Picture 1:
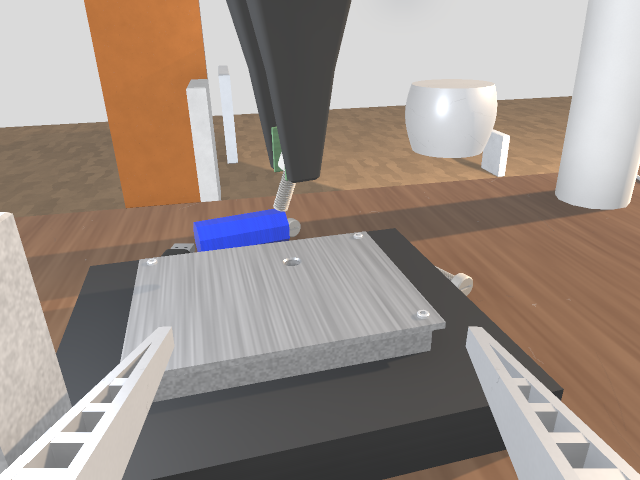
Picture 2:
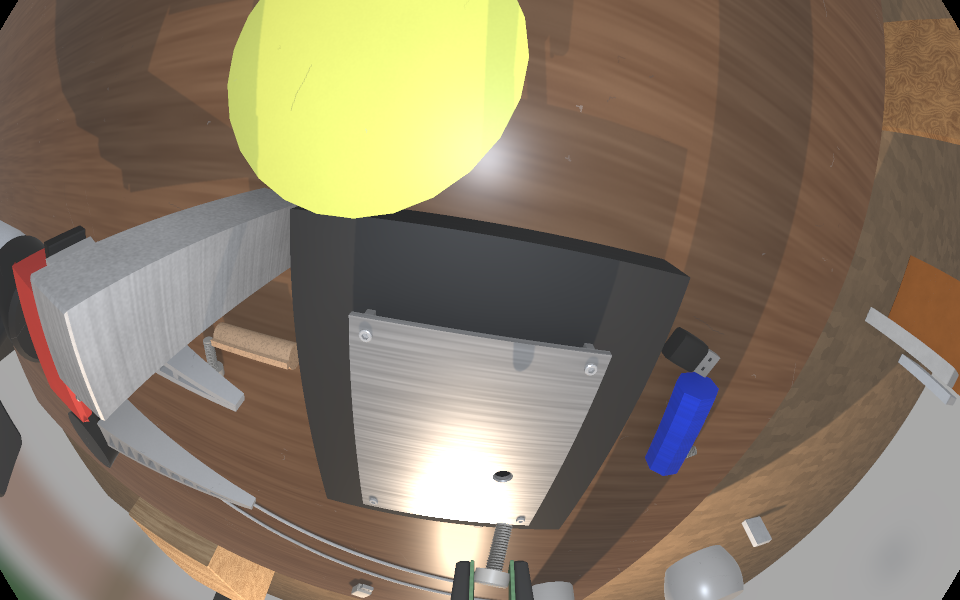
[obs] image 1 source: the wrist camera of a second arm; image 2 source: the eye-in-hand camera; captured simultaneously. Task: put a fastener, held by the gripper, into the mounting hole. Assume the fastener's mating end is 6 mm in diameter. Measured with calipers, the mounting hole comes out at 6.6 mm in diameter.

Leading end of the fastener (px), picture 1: [280, 208]
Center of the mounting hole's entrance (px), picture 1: [292, 261]
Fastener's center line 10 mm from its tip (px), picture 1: [287, 185]
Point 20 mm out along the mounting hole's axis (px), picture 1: [289, 216]
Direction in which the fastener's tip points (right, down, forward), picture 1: [-0.30, 0.82, 0.48]
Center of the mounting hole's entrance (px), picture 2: [502, 476]
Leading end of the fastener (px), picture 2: [504, 524]
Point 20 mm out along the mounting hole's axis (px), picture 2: [504, 519]
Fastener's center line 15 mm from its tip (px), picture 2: [494, 565]
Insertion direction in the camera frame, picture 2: [0.02, -0.41, 0.91]
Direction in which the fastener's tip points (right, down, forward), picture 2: [0.23, -0.62, 0.75]
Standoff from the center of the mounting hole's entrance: 24 mm
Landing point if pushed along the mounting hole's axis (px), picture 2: [502, 471]
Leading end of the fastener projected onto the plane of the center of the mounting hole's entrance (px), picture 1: [283, 263]

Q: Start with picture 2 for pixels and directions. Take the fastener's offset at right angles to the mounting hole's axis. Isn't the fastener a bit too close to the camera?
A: Yes

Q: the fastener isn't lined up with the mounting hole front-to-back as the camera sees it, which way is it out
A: forward, toward the camera

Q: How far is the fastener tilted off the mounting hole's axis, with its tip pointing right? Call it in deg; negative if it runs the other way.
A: +13.4

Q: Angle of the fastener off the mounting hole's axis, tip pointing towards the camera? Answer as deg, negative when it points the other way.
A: +14.7

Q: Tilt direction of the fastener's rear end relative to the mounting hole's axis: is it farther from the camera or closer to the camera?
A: Farther
